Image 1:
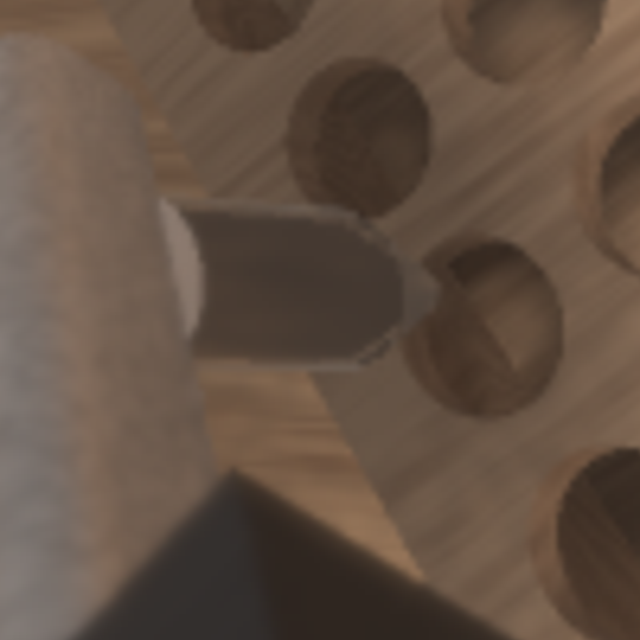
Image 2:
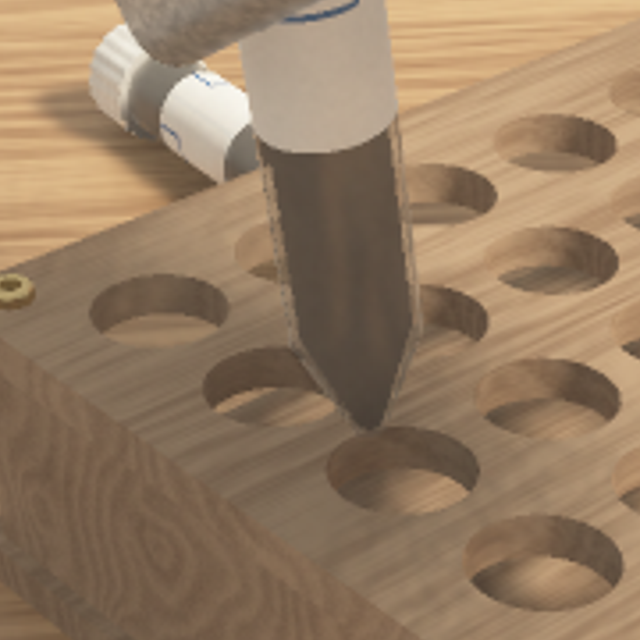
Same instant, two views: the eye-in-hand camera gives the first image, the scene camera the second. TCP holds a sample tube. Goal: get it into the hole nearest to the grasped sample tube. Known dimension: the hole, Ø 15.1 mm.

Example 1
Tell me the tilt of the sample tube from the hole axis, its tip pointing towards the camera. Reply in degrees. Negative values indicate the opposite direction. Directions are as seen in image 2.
-5
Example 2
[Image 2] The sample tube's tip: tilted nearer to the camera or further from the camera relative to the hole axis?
Further
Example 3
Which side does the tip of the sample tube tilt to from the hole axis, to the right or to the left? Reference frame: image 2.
Right
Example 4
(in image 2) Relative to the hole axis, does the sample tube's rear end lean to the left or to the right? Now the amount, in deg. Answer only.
7° left
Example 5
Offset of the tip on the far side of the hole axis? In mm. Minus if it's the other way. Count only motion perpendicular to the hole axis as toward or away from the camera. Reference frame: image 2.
2
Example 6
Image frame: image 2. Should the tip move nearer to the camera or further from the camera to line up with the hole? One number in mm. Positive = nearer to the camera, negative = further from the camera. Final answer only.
2
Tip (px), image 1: (423, 292)
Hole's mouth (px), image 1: (477, 325)
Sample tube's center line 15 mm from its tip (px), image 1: (309, 288)
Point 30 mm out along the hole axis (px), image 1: (280, 293)
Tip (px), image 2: (370, 427)
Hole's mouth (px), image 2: (402, 469)
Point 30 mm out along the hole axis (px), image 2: (406, 191)
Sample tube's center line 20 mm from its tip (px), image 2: (345, 254)
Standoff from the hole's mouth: 4 mm
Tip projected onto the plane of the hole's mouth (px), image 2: (370, 458)
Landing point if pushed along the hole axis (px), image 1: (444, 296)
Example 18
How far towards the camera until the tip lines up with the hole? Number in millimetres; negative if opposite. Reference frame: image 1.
3
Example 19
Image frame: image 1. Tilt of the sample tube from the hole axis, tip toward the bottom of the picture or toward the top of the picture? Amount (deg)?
5° up
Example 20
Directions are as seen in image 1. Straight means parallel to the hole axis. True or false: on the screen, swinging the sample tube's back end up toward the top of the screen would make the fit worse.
False
